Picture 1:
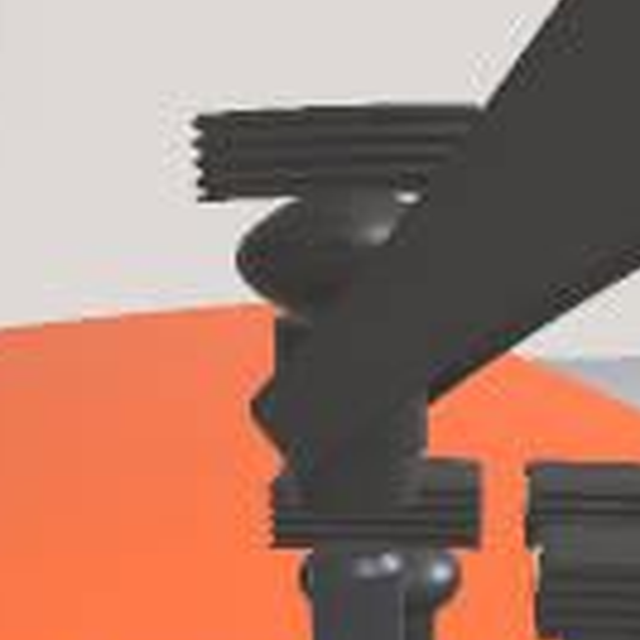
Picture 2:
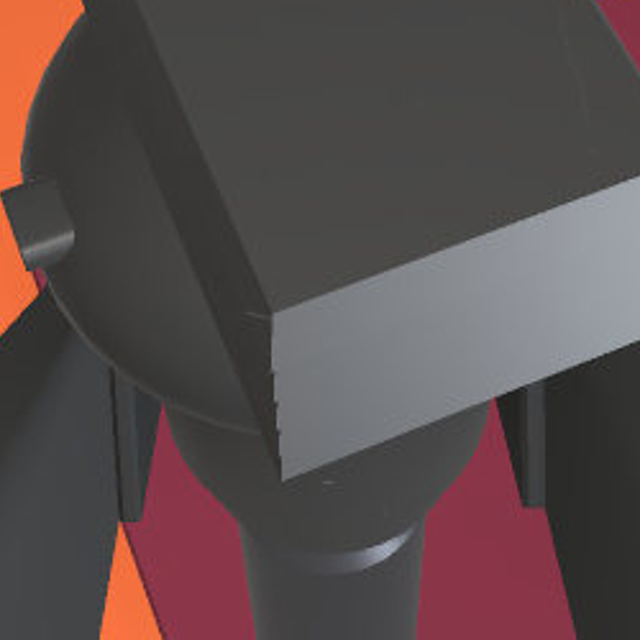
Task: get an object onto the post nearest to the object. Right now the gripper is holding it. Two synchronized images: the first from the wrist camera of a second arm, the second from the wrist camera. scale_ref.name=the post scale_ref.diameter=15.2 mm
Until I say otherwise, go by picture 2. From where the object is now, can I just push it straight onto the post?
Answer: Yes. It's lined up and straight, so slide it straight on.
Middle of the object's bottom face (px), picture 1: [354, 499]
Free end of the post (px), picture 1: [355, 549]
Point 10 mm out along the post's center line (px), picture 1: [354, 488]
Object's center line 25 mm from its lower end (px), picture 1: [350, 340]
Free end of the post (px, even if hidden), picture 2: [330, 468]
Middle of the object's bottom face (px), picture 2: [328, 426]
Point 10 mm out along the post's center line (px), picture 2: [328, 415]
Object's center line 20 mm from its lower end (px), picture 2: [324, 300]
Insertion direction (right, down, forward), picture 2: [0.03, 0.57, 0.82]
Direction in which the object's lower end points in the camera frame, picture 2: [0.03, 0.57, 0.82]
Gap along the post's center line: 8.2 mm
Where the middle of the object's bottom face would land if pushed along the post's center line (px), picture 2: [330, 468]
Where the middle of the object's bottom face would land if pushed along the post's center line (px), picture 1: [355, 549]
